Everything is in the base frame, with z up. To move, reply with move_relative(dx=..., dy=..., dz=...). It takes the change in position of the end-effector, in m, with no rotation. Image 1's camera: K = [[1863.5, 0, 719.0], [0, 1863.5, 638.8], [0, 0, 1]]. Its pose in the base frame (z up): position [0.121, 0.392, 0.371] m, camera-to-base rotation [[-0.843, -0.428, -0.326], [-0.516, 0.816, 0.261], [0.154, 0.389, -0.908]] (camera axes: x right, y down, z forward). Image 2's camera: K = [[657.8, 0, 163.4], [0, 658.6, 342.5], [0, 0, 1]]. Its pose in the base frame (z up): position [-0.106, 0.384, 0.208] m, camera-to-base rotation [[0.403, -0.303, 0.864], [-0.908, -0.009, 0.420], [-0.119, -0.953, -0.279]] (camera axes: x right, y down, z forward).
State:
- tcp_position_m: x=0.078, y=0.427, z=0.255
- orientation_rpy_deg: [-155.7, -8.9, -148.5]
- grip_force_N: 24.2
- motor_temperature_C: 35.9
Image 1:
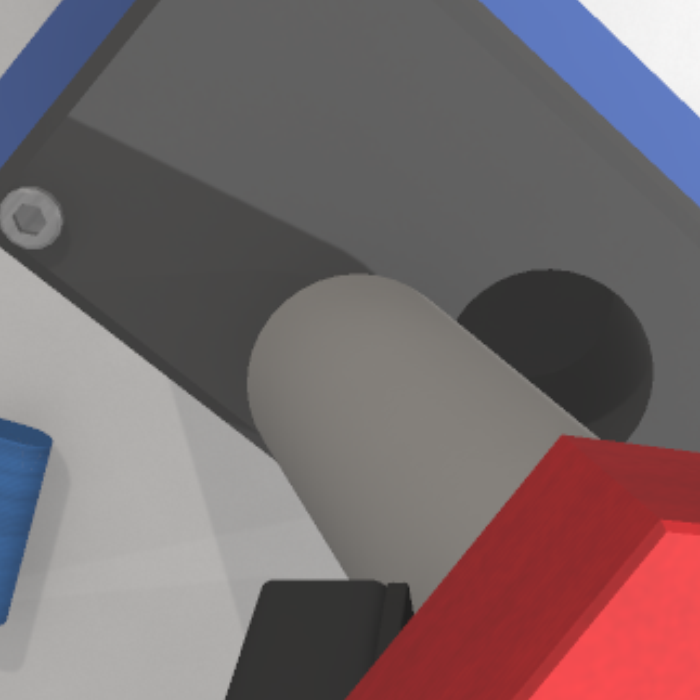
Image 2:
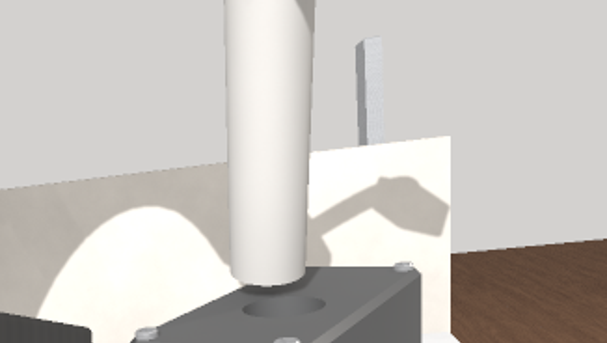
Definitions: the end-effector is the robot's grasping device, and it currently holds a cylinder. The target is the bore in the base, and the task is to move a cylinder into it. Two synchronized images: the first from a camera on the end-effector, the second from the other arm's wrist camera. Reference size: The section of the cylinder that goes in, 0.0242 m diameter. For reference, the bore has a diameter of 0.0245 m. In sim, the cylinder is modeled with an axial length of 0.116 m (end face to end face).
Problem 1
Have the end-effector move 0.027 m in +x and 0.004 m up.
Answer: move_relative(dx=0.027, dy=0.000, dz=0.004)
